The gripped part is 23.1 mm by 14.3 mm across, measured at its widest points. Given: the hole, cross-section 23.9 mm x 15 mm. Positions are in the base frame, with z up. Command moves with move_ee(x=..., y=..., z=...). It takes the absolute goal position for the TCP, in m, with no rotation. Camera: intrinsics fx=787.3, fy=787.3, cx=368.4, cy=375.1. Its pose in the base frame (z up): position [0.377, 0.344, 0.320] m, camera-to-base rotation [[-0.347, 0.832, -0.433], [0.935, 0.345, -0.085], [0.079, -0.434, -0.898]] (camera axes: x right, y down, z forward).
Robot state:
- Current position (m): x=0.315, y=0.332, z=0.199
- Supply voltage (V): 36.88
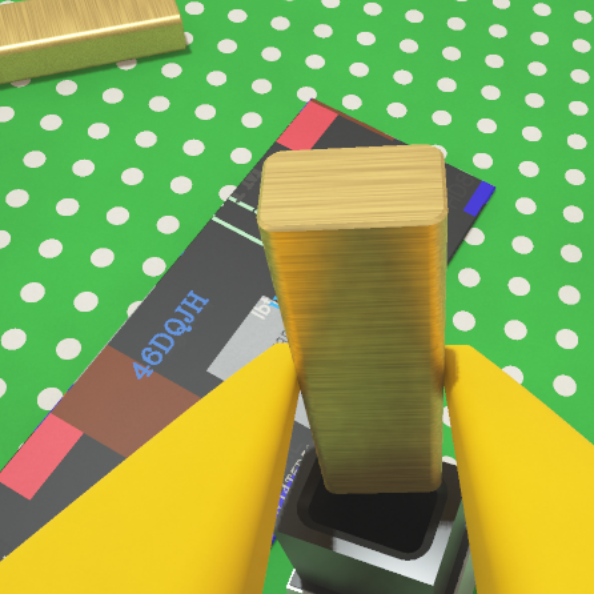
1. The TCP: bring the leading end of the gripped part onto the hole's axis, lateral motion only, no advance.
move_ee(x=0.323, y=0.333, z=0.199)
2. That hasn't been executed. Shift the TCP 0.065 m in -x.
move_ee(x=0.250, y=0.332, z=0.199)
